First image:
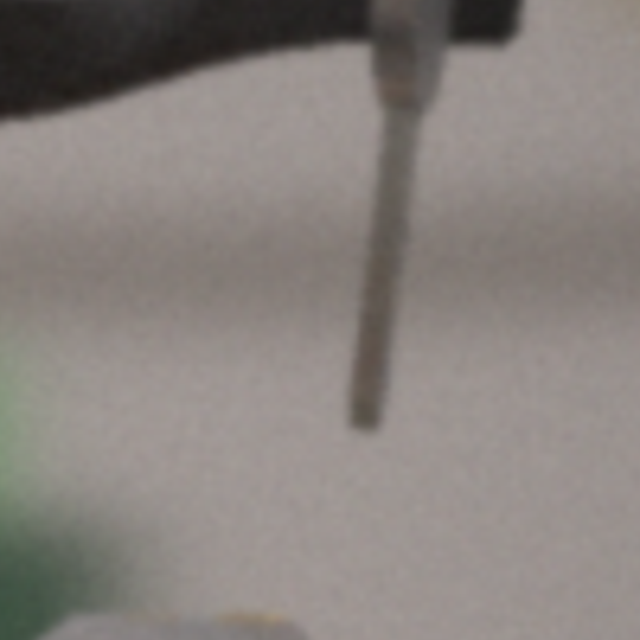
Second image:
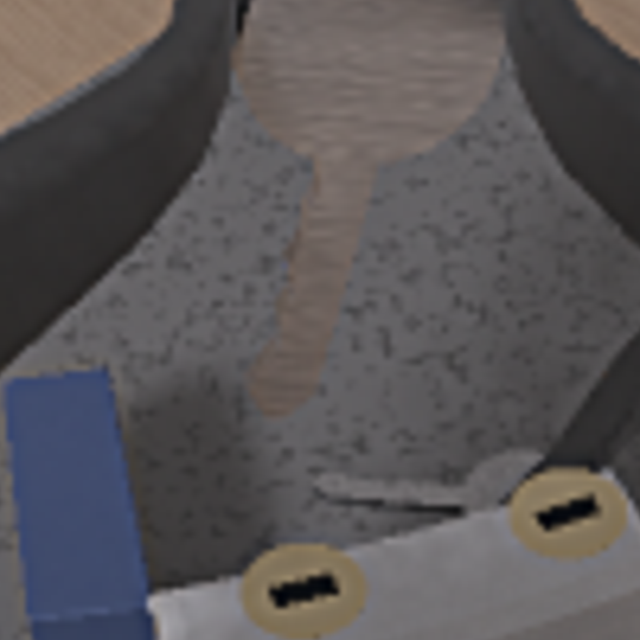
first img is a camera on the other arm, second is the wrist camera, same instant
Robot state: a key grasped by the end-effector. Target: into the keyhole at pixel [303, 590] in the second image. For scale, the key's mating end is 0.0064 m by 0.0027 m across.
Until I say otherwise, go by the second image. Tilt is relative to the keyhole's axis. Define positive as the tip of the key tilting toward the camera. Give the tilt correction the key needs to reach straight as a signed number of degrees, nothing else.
-13
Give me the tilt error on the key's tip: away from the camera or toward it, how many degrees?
Toward the camera, 13°
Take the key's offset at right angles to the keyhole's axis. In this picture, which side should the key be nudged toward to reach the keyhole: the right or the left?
It should be nudged toward the right.
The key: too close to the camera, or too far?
Too far
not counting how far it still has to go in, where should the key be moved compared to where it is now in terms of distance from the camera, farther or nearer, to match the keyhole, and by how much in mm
nearer, 10 mm
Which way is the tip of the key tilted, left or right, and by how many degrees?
Left, 14 degrees
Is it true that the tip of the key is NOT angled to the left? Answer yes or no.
no
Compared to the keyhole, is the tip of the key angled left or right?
Left.
